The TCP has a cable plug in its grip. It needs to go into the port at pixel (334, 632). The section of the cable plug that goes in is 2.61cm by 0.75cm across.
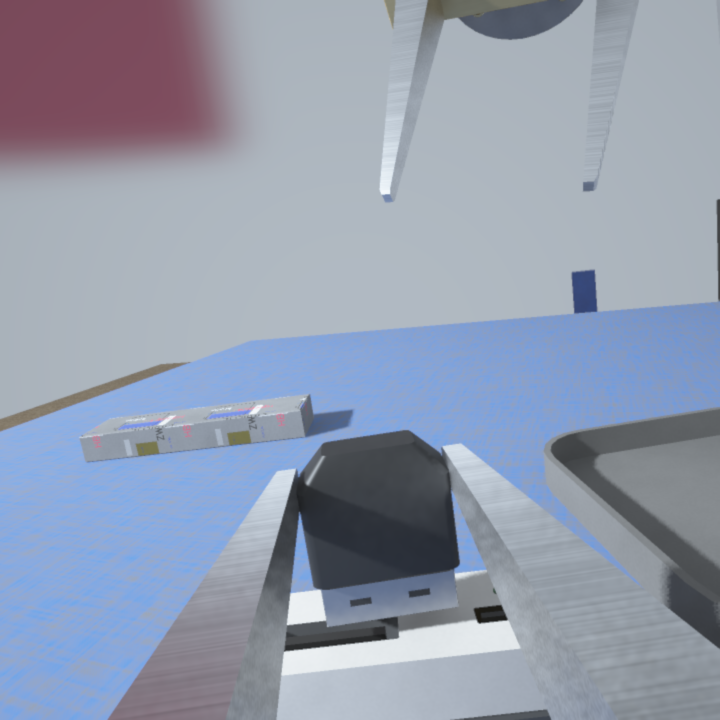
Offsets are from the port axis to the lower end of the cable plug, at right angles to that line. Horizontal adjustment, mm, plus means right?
-12 mm
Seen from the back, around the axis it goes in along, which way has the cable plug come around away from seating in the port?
Counterclockwise
